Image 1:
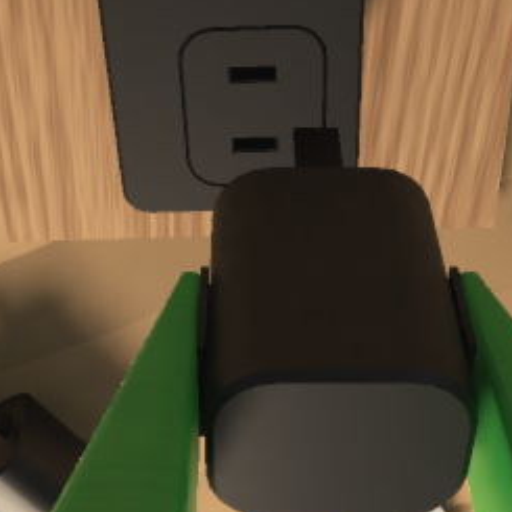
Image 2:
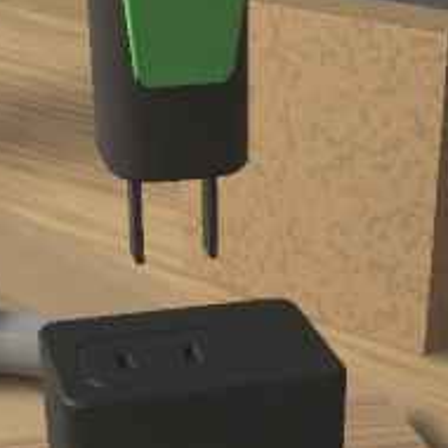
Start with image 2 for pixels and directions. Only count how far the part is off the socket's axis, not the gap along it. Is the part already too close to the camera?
Yes

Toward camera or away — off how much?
7.9 mm toward the camera.

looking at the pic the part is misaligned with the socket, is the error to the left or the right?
to the right

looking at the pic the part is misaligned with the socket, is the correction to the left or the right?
to the left

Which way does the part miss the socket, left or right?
right
